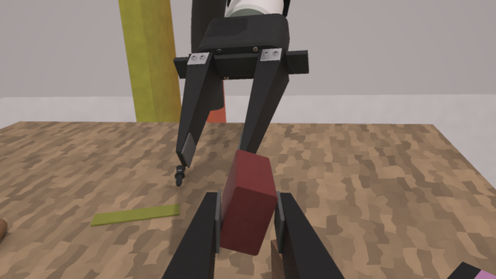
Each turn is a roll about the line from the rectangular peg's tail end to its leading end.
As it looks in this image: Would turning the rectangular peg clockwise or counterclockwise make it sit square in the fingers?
counterclockwise
